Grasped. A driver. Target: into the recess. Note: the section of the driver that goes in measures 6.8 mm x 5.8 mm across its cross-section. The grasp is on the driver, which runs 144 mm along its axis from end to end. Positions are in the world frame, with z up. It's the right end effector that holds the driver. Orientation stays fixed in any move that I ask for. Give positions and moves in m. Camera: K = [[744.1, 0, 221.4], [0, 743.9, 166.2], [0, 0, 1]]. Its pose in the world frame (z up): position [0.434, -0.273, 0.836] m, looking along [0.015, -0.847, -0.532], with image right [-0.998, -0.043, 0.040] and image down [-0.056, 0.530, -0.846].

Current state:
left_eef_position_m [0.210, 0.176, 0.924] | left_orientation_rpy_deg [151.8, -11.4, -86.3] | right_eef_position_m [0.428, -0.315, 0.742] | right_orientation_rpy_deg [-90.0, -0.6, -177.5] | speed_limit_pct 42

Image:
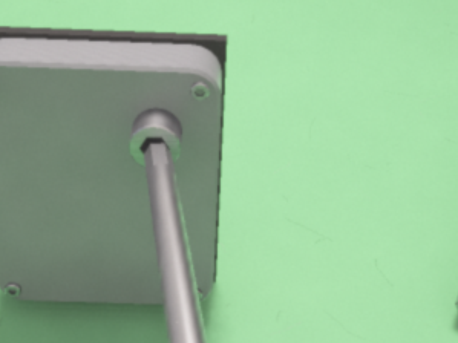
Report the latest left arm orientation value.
[151.8, -11.4, -86.3]
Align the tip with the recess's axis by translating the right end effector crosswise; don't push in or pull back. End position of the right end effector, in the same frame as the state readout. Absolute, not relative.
[0.429, -0.315, 0.743]
